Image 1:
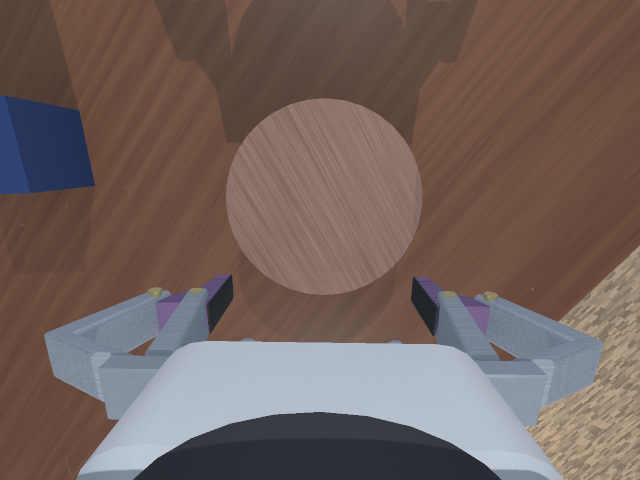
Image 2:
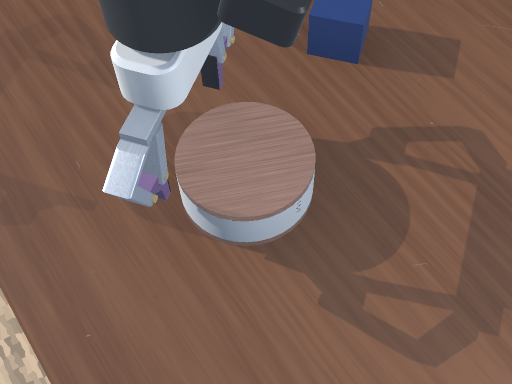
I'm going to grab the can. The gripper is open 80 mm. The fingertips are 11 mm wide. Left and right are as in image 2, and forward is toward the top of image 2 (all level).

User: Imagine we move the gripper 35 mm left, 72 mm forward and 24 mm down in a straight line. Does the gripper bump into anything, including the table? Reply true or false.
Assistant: false
